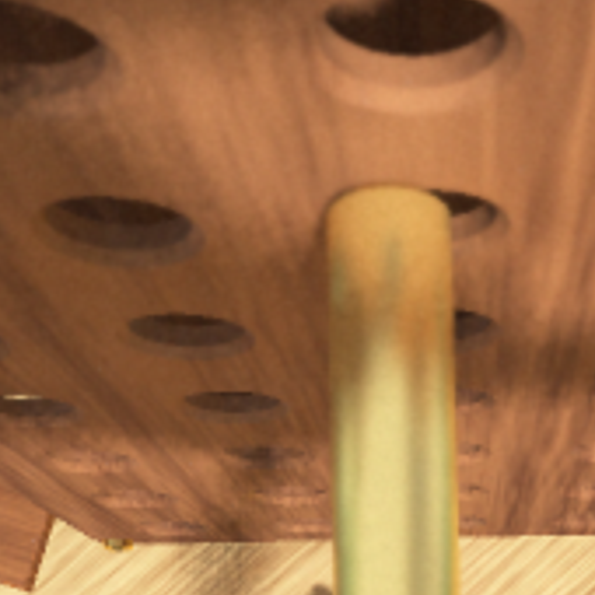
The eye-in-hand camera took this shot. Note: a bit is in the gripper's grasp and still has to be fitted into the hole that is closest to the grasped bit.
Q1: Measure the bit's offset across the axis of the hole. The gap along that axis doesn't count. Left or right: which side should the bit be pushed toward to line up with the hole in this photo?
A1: right
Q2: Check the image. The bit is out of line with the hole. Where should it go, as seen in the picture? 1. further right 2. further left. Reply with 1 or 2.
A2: 1
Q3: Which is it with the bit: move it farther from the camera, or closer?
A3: Move it farther from the camera, 6 mm.
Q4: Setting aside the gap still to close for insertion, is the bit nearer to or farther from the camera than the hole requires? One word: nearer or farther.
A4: nearer
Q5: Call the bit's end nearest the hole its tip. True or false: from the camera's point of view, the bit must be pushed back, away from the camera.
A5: True
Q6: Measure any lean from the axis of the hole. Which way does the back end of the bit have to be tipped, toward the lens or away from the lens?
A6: Away from the lens
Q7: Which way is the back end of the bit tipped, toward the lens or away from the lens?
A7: Toward the lens
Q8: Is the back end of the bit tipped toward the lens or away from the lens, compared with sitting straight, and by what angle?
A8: Toward the lens, 2.4°
